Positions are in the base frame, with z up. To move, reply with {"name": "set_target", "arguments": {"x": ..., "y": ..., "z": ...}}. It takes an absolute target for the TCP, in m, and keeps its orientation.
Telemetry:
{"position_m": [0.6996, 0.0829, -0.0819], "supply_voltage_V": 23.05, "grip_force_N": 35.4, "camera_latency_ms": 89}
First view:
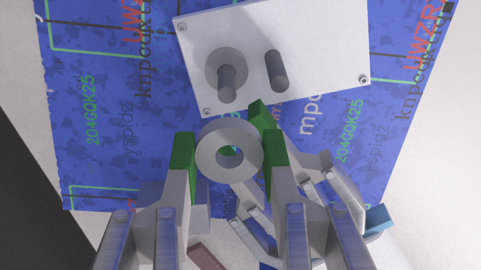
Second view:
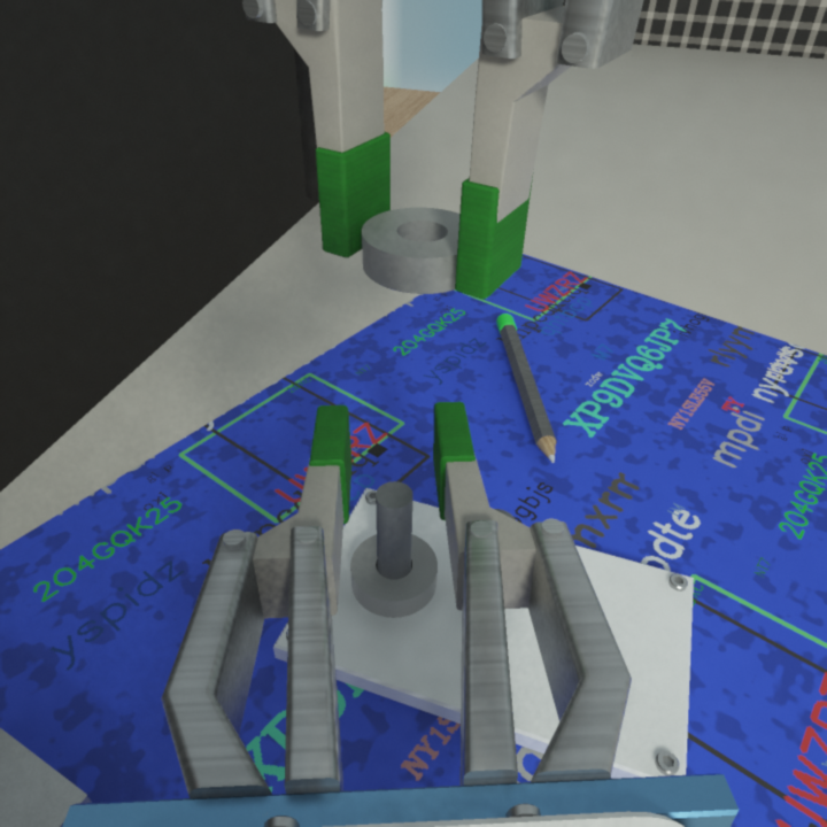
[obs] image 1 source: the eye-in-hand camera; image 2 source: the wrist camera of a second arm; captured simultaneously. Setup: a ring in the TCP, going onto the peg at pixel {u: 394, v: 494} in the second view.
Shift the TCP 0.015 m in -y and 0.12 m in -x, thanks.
{"name": "set_target", "arguments": {"x": 0.5796, "y": 0.0679, "z": -0.0819}}

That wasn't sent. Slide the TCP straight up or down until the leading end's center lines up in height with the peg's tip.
{"name": "set_target", "arguments": {"x": 0.6996, "y": 0.0829, "z": -0.1555}}

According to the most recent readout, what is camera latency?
89 ms
